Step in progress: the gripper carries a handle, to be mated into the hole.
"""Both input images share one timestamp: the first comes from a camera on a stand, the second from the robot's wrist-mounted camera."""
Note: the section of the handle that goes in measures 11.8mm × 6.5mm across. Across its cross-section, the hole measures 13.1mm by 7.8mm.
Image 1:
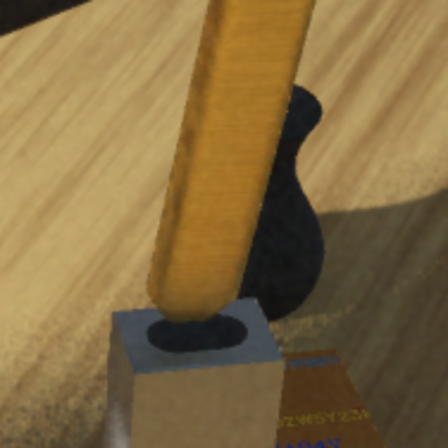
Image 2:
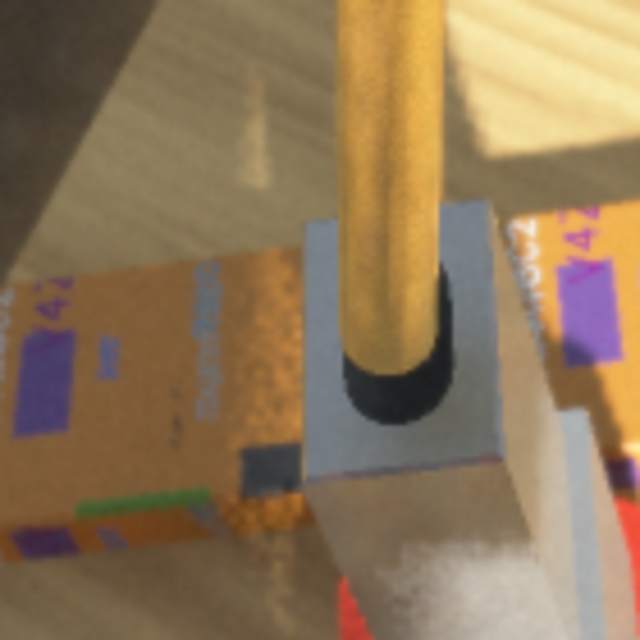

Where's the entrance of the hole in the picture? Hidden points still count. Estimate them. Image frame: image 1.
[196, 333]
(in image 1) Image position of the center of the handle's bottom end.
[186, 310]
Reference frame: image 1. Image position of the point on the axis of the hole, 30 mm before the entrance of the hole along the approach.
[215, 131]
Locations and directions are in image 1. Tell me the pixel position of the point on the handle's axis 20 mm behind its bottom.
[214, 196]
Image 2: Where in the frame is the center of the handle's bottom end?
[386, 326]
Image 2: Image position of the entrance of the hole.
[397, 332]
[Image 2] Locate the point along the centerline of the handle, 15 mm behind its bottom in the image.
[388, 193]
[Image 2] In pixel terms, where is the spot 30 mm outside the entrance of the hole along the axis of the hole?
[303, 85]
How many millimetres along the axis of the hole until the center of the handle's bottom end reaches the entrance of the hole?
3.8 mm
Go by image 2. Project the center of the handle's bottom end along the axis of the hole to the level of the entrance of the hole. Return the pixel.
[397, 354]
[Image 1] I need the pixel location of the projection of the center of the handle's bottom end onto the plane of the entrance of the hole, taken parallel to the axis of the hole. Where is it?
[184, 334]
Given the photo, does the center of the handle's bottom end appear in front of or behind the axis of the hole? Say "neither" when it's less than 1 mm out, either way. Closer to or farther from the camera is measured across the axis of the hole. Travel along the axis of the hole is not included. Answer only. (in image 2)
in front
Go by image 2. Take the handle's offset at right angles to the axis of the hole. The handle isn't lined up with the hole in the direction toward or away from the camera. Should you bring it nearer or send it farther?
Farther
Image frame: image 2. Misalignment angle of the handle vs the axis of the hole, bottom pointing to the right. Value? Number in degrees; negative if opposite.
-12
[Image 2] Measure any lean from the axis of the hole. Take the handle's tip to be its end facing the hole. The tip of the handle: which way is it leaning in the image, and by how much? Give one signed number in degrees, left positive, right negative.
12°
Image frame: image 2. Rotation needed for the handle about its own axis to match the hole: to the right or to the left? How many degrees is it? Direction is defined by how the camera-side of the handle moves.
1 deg right
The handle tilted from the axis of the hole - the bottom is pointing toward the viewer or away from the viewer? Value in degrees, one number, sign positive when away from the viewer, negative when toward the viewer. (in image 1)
11
